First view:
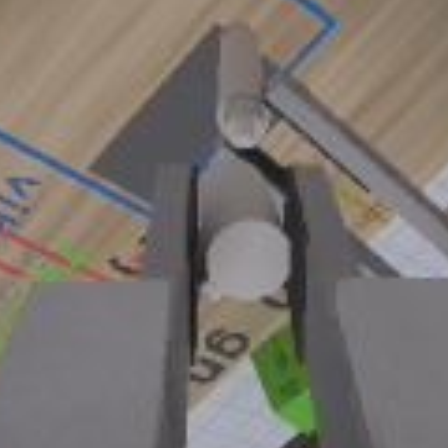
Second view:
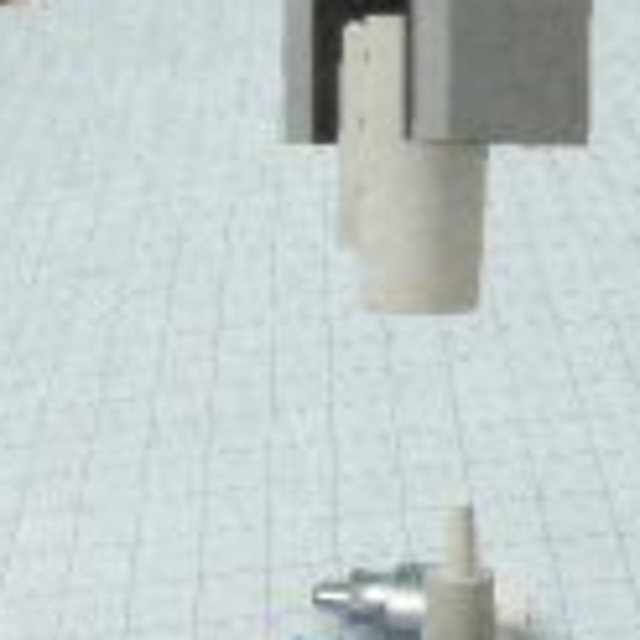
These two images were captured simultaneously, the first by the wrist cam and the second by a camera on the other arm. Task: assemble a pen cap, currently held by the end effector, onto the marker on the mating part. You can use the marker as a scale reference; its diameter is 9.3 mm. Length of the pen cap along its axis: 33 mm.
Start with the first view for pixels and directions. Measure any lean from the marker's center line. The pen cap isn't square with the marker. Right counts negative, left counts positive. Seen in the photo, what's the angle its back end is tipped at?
-5.2°
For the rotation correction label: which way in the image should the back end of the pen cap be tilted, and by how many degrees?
Left, 5.2°
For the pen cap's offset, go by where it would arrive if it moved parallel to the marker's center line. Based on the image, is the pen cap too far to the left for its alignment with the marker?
Yes
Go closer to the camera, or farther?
Closer.
